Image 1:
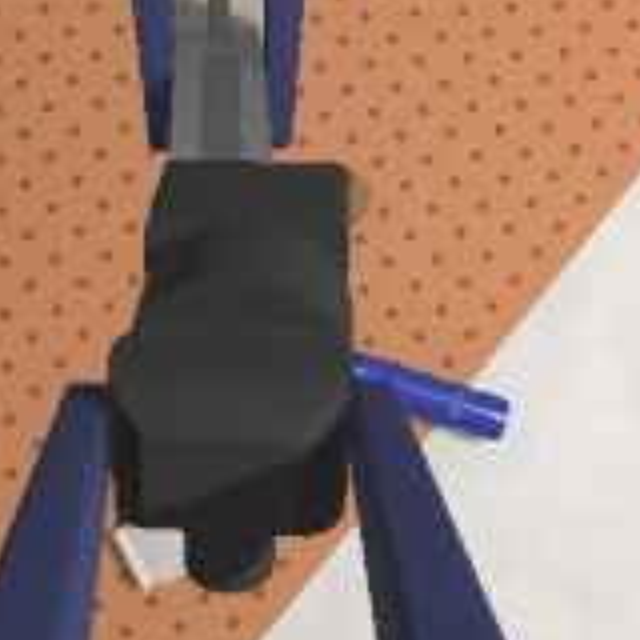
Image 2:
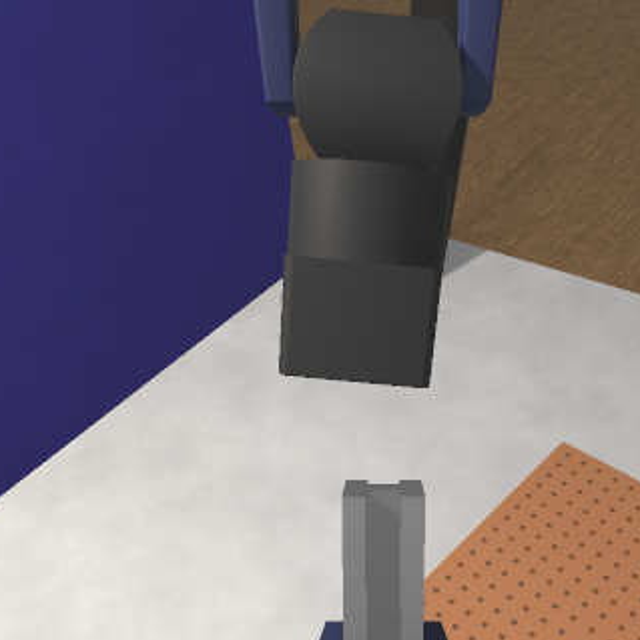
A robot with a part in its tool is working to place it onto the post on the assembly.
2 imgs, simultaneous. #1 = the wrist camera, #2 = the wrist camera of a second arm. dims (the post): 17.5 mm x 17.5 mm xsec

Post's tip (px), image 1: [221, 204]
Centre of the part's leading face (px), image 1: [256, 244]
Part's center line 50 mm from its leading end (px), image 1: [229, 430]
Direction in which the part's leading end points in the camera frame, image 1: [0.08, -0.35, 0.93]
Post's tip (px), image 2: [383, 487]
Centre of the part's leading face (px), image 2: [356, 370]
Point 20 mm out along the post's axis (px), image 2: [383, 397]
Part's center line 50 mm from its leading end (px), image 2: [379, 95]
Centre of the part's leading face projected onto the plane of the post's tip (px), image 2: [357, 496]
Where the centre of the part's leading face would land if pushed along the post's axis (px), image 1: [252, 162]
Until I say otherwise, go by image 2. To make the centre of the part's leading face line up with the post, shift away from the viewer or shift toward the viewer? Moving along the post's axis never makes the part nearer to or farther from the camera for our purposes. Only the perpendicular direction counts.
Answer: Away
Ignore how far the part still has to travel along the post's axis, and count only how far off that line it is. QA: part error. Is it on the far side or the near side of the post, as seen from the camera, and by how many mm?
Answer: Near side, 8.1 mm
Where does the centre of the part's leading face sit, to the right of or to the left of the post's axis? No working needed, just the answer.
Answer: Left
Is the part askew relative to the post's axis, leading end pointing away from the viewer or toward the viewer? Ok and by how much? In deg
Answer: Away, 6°
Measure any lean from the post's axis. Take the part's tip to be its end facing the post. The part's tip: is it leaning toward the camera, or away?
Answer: away
